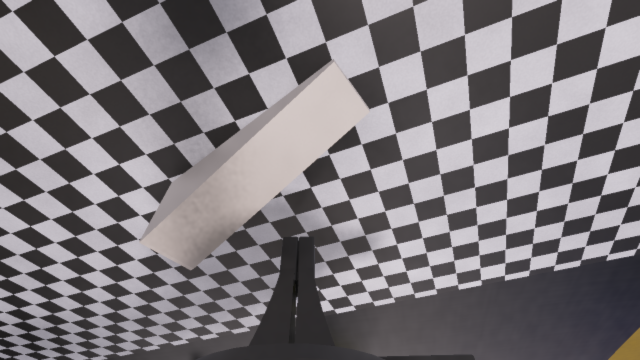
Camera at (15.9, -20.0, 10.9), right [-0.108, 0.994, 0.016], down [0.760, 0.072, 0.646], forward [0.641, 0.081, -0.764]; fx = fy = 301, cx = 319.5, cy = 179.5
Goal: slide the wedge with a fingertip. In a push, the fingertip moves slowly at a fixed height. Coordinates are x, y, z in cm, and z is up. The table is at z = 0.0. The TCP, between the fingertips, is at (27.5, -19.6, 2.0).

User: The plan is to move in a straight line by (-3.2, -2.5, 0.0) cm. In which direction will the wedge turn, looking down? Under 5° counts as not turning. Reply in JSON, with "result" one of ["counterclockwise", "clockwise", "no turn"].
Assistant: {"result": "counterclockwise"}

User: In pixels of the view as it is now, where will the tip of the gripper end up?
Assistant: (240, 191)

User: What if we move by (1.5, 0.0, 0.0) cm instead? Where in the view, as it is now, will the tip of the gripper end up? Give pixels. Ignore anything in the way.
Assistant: (297, 263)

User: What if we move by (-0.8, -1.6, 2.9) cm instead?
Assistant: (256, 292)
